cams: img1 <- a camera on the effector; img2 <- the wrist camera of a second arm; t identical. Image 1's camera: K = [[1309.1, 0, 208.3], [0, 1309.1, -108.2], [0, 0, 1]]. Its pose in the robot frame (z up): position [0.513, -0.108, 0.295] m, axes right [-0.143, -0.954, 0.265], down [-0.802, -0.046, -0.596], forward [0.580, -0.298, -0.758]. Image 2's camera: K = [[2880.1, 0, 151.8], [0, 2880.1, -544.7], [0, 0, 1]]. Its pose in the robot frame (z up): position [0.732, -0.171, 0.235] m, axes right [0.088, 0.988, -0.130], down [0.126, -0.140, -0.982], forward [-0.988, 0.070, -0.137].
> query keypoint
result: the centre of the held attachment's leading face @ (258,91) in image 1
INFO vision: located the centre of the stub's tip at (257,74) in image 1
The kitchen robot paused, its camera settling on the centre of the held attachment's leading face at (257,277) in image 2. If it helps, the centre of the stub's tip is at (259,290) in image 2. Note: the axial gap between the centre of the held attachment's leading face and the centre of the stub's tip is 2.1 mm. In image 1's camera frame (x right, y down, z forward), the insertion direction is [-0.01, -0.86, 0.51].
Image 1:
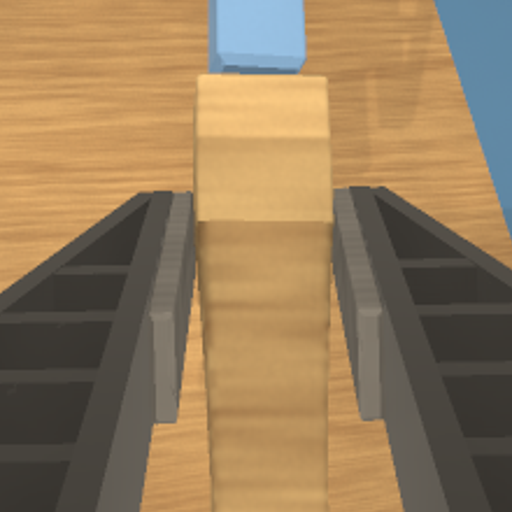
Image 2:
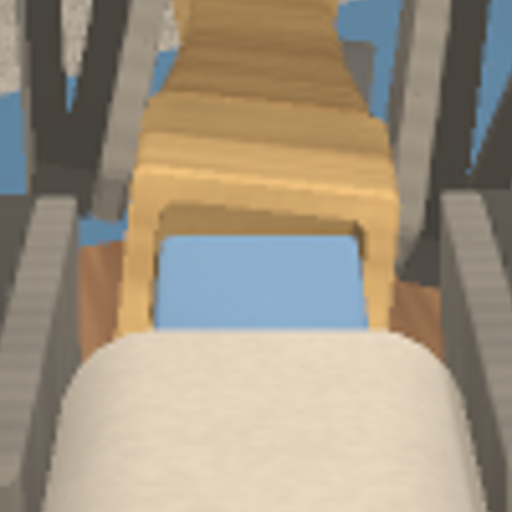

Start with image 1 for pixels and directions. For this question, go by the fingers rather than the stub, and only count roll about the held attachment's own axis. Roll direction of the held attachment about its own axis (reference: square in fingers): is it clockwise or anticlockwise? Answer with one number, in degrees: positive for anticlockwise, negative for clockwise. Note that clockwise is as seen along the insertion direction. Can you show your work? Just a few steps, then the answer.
Across its leading end, its midline runs from (194,90) to (322,92)
Square in the fingers, that would run from (194,92) to (323,90)
So it's rolled about 5° clockwise
Answer: -5
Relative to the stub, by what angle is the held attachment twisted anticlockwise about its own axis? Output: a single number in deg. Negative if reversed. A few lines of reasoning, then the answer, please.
Across its leading end, its midline runs from (194,90) to (322,92)
Matched to the stub, that would run from (195,87) to (321,95)
So it's rolled about 7° anticlockwise
Answer: 7
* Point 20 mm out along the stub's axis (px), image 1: (262,244)
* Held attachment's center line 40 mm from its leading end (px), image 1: (267,464)
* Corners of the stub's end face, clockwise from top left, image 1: (222,63), (300,68), (290,84), (215,80)
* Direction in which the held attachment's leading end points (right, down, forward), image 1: [0.00, -0.86, 0.51]
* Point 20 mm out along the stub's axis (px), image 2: (257,190)
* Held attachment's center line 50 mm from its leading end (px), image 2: (258,68)
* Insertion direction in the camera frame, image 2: [-0.03, 0.02, -1.00]
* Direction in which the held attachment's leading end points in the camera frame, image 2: [-0.04, 0.02, -1.00]
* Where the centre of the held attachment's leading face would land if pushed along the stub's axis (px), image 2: (257,289)
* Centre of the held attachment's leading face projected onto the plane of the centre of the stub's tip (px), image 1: (258,74)
